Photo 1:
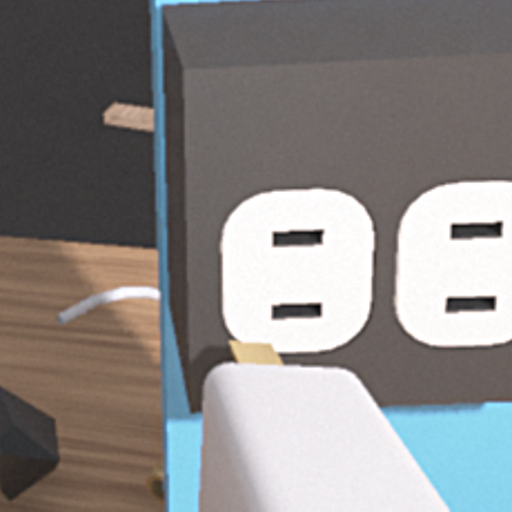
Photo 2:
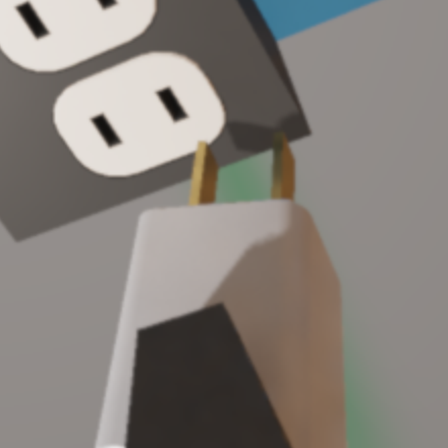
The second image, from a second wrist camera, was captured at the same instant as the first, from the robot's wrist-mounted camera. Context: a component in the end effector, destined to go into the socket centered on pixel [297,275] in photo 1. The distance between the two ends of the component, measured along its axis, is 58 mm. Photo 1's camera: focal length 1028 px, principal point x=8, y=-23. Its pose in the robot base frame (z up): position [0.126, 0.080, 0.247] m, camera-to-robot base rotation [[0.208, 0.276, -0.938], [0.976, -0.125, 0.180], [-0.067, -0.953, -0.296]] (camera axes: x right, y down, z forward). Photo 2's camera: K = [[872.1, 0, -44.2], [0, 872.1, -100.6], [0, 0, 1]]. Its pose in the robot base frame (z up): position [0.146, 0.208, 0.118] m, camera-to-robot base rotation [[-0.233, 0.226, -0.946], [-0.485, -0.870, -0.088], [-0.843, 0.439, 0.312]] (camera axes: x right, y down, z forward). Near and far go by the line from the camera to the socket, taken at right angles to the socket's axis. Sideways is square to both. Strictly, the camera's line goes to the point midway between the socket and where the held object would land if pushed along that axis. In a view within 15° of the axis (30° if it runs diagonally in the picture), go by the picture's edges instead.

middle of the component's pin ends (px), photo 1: x=247, y=386

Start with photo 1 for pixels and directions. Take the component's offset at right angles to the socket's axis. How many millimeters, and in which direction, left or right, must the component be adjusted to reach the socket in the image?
12.5 mm, right
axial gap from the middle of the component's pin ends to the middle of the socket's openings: 6.4 mm
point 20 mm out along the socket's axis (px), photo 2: x=148, y=201
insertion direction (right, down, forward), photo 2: [0.11, -0.43, 0.90]
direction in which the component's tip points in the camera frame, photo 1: [0.03, -0.05, 1.00]
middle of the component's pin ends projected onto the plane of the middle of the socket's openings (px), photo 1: x=239, y=359

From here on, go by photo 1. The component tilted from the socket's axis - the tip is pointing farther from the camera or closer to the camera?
farther
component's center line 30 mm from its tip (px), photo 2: x=233, y=307
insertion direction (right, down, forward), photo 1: [0.03, -0.30, 0.95]

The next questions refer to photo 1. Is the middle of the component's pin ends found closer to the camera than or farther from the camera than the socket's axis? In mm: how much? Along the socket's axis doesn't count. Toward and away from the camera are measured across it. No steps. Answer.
farther, 11.6 mm

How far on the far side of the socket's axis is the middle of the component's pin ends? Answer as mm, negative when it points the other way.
11.6
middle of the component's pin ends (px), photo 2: x=245, y=148

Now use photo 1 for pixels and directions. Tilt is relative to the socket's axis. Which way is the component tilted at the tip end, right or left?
Left

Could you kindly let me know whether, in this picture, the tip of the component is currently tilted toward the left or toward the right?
The tip is tilted toward the left.

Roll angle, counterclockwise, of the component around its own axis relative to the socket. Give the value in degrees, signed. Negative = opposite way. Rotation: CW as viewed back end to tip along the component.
-6

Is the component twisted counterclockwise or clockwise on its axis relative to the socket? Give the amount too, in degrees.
clockwise, 6 deg
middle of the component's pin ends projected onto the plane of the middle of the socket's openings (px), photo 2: x=238, y=123
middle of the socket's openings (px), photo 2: x=138, y=117
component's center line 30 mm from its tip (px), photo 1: x=296, y=499
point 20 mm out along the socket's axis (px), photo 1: x=333, y=361

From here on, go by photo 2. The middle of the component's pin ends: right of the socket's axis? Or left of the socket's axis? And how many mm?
right, 16.6 mm

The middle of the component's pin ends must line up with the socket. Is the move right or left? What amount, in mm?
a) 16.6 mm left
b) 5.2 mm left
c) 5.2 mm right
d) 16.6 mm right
a

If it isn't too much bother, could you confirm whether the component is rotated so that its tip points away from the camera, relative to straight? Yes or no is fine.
No
